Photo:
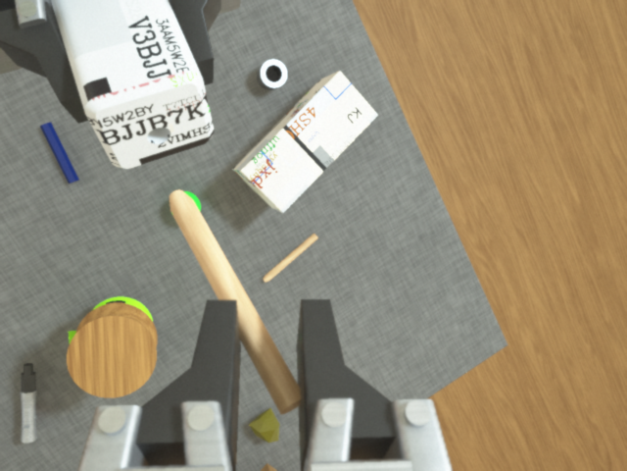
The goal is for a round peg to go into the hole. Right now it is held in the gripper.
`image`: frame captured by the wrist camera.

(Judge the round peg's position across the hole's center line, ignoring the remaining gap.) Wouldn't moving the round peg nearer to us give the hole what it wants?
No
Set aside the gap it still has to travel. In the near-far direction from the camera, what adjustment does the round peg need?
Move it farther from the camera.
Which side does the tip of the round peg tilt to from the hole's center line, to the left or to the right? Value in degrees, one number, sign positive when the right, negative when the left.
-7
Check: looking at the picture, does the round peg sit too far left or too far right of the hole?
Too far left
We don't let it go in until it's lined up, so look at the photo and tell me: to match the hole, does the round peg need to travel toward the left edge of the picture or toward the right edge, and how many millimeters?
Toward the right edge, 1.2 mm
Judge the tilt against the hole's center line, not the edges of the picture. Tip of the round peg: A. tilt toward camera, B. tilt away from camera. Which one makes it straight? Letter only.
A
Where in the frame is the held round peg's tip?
(176, 195)
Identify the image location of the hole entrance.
(159, 135)
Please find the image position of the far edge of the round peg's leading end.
(177, 199)
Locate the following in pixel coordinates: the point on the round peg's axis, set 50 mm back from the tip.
(269, 363)
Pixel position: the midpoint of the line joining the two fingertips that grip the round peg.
(268, 325)
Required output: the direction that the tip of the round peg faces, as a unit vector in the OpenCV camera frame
[-0.51, -0.76, 0.40]
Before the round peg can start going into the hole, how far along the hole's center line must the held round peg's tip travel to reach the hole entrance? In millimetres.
28.3 mm
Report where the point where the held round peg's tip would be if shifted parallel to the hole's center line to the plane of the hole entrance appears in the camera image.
(146, 113)
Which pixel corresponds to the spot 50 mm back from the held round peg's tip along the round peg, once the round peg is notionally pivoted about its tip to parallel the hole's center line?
(243, 377)
